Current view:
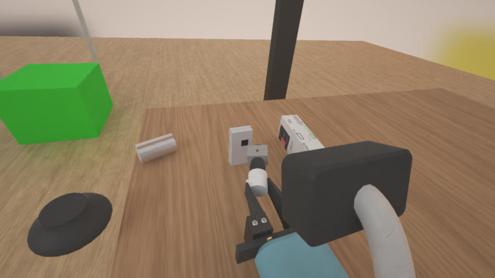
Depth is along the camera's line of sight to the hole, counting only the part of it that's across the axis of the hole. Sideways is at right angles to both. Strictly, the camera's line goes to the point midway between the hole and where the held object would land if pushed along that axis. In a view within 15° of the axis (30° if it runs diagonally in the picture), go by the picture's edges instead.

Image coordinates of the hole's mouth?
(244, 142)

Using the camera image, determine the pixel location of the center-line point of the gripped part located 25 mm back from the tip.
(257, 159)

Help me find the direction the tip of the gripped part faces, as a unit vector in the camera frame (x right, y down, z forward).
[0.05, -0.56, 0.83]

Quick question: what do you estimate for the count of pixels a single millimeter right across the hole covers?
0.7

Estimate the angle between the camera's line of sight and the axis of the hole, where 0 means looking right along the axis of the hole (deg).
42

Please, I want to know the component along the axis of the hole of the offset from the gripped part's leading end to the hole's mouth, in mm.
12.8

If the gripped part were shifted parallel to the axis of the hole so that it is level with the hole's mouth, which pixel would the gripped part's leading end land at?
(254, 141)

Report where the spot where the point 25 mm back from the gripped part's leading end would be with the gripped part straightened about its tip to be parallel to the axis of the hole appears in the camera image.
(265, 159)

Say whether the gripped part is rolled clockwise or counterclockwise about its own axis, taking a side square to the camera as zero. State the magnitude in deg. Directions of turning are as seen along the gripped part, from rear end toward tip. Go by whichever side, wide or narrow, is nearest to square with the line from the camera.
Hard to tell from this view: somewhere between 19° clockwise and 27° counterclockwise. I'd look again from closer, or from another side.

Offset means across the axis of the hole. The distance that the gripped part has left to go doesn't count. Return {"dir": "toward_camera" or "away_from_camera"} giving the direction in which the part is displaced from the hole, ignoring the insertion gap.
{"dir": "away_from_camera"}

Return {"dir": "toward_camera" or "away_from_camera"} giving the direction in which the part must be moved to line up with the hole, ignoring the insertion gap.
{"dir": "toward_camera"}

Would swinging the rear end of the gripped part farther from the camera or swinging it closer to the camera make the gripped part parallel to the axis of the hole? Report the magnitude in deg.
12° farther

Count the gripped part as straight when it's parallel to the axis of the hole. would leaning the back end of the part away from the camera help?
yes

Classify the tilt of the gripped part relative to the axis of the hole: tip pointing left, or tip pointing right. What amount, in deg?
19° right

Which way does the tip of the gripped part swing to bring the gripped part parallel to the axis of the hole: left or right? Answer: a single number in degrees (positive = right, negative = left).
-19

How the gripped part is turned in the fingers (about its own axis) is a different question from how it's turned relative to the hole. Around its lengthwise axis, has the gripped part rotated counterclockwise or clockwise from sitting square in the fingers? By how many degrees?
Can't tell exactly from this view: probably between 2° clockwise and 43° counterclockwise. I'd look again from closer, or from another side.

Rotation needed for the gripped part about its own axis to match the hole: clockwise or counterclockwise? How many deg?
Can't tell exactly from this view: probably between 31° clockwise and 15° counterclockwise. A closer look or another angle would help.
